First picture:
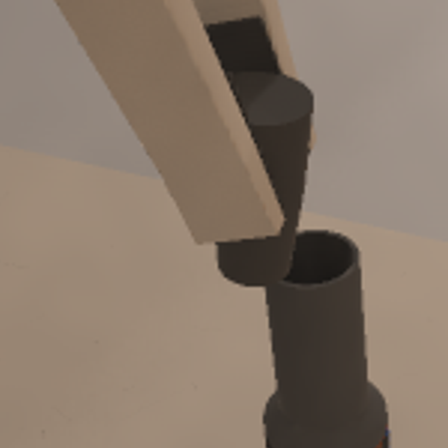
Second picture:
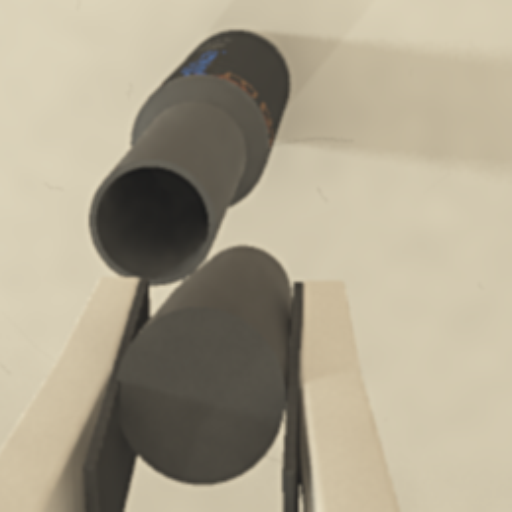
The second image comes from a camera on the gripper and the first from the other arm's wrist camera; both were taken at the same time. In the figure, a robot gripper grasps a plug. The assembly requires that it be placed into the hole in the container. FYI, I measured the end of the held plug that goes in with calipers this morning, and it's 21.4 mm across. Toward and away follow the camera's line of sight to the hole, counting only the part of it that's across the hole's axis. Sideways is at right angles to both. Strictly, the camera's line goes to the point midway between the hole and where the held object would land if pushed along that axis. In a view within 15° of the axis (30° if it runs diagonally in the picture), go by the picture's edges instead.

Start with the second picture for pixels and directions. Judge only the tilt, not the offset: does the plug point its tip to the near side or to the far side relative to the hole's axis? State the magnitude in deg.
7° to the far side

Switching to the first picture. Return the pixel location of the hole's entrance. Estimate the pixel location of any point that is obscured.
(310, 258)

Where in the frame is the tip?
(254, 264)

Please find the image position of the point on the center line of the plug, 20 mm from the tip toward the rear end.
(257, 194)

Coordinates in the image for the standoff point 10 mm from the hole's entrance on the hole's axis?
(307, 225)

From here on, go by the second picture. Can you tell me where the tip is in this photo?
(243, 294)

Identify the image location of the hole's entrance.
(152, 222)

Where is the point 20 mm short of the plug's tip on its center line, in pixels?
(227, 331)

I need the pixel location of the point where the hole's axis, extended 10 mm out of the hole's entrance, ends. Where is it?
(140, 242)

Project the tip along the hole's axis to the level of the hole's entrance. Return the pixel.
(251, 269)

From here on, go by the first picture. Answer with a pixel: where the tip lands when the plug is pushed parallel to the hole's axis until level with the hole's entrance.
(258, 301)

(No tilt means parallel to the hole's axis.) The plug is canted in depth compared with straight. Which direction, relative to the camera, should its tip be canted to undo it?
Toward the camera

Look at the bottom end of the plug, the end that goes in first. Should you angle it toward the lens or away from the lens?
toward
